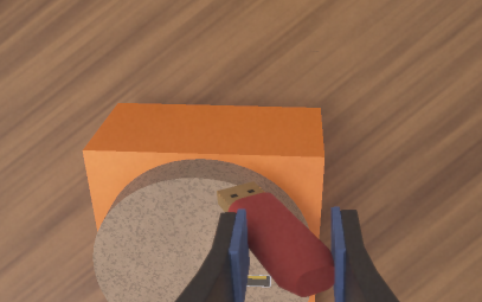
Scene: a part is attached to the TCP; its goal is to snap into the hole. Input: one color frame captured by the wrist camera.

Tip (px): (236, 192)
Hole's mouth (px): (252, 280)
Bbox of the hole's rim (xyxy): [235, 274, 270, 286]
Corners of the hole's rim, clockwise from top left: (235, 274), (270, 275), (270, 286), (235, 285)
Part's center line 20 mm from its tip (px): (263, 222)
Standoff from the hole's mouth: 13 mm
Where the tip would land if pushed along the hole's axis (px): (240, 170)

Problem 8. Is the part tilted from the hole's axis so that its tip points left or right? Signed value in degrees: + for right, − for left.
-26

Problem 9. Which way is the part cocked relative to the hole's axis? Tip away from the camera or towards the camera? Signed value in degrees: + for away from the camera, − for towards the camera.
8

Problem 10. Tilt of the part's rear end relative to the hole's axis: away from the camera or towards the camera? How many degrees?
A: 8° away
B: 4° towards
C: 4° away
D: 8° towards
D

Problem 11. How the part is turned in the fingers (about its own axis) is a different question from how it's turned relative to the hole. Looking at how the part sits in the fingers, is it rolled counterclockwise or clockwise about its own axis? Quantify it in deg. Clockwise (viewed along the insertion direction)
1° counterclockwise

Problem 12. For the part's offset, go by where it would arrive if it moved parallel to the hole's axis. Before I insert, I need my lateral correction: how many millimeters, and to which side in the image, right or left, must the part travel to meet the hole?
9 mm, right

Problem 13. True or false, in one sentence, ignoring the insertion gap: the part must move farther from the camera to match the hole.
True, it must move farther from the camera.

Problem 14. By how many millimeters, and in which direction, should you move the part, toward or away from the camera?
43 mm away from the camera
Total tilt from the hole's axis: 27°
